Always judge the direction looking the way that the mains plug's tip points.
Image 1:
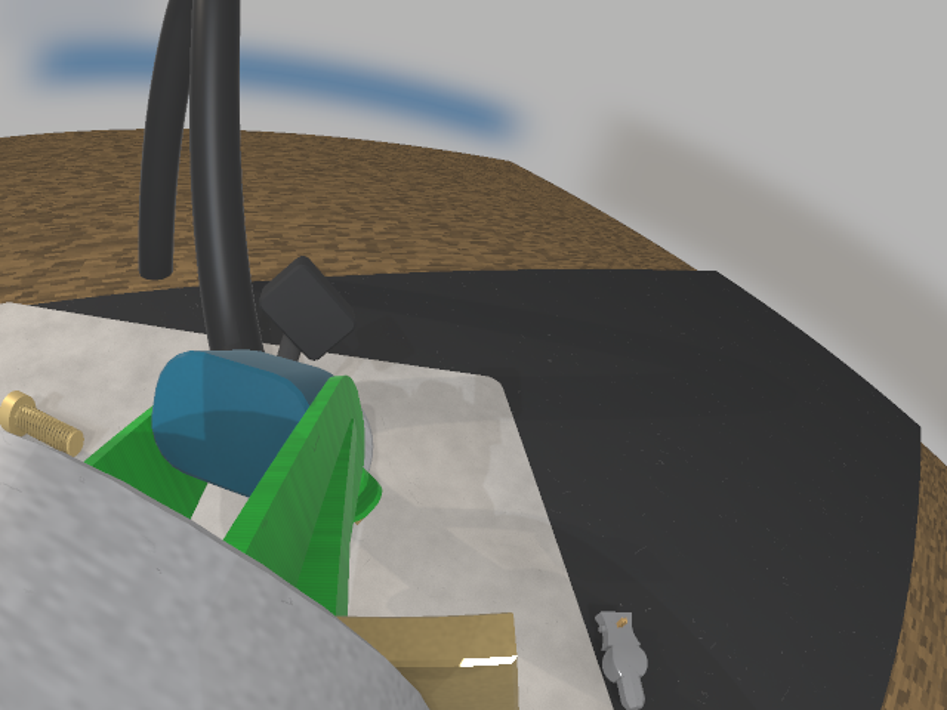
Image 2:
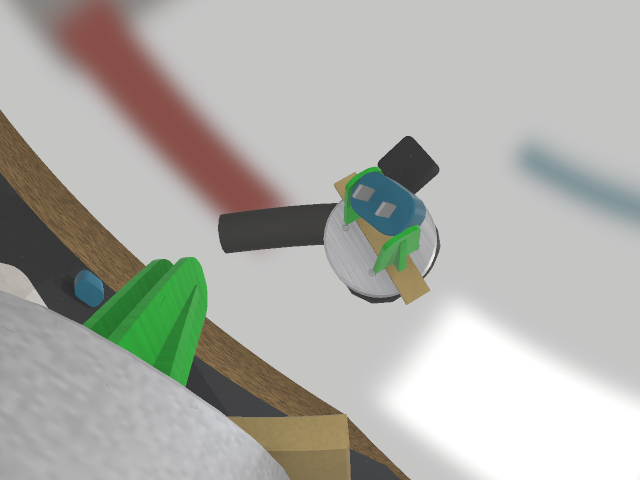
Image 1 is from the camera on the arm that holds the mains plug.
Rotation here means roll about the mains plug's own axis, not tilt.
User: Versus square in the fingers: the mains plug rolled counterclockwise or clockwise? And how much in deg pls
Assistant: Clockwise, 19°
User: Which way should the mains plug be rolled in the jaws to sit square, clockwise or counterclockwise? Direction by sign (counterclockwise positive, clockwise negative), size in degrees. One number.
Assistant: 19
